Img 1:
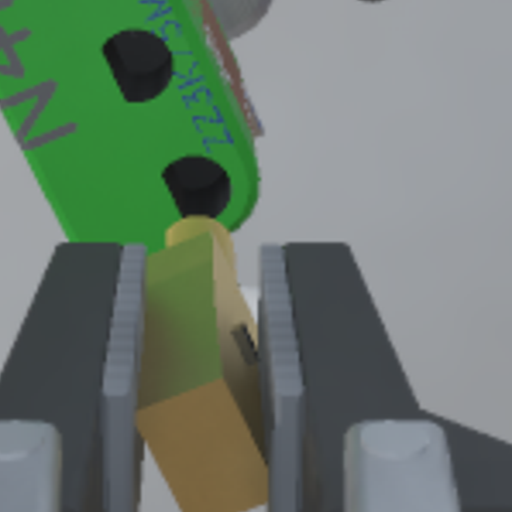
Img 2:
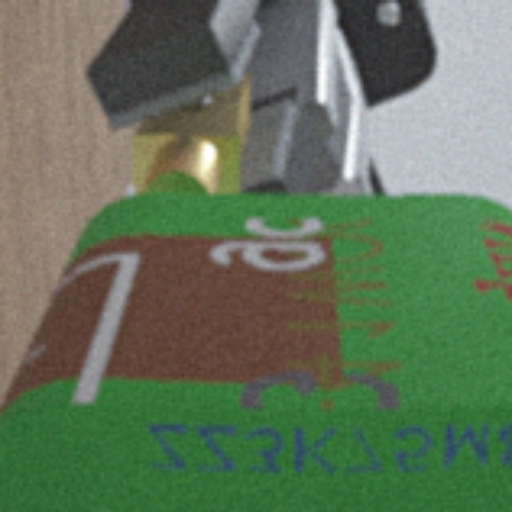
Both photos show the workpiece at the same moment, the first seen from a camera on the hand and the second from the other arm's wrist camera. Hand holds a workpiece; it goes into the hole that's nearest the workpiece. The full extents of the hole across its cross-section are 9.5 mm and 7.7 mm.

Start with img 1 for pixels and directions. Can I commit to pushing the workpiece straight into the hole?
Yes. It's lined up and straight, so push it straight in.

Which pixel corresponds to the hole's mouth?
(194, 190)

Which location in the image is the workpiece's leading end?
(197, 248)

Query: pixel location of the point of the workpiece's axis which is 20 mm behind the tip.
(201, 329)

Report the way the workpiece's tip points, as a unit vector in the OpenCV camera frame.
[-0.02, -0.34, 0.94]

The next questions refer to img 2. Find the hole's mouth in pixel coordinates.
(160, 265)

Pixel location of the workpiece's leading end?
(176, 203)

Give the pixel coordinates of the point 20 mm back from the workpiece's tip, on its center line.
(191, 149)

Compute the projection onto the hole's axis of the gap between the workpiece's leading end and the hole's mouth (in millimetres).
18

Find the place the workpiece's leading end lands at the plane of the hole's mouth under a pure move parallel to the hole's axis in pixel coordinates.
(159, 265)

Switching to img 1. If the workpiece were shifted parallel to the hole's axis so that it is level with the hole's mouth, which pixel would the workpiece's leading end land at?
(194, 190)
